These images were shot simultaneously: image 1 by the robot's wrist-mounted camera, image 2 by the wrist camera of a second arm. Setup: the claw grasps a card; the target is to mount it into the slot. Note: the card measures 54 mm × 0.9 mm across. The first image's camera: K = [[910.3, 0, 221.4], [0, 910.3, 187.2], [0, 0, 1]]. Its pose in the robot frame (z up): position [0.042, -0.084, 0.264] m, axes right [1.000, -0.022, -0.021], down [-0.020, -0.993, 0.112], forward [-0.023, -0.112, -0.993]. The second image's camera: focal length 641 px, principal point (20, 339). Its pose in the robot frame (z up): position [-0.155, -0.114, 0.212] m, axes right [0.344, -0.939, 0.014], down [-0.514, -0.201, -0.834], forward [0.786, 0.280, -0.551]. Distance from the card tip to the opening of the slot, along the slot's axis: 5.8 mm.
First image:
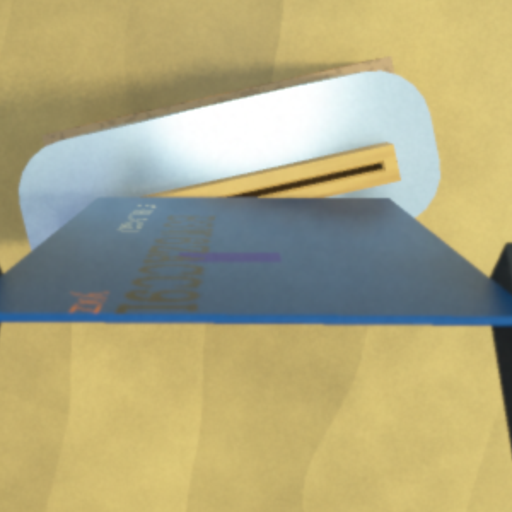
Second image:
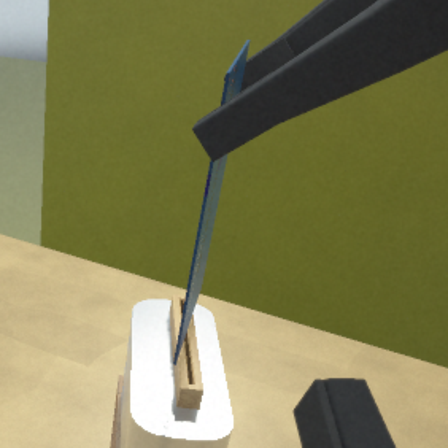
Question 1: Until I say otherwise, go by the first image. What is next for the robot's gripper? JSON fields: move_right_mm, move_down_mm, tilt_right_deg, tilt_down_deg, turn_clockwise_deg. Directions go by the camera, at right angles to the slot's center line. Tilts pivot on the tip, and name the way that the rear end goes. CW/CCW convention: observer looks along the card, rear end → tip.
{"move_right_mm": 0.0, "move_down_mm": 0.1, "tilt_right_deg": 0, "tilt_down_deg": 0, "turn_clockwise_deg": -13}
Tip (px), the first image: (243, 199)
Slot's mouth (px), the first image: (243, 196)
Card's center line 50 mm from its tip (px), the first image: (244, 248)
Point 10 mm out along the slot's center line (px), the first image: (243, 203)
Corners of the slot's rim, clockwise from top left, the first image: (111, 222), (376, 163), (377, 170), (112, 228)
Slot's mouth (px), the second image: (186, 337)
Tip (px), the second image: (188, 322)
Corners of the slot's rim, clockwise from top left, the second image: (180, 300), (183, 300), (193, 381), (189, 381)
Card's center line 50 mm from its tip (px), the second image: (215, 182)
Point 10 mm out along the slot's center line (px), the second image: (190, 312)
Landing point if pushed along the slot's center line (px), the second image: (185, 336)
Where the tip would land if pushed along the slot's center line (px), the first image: (243, 195)
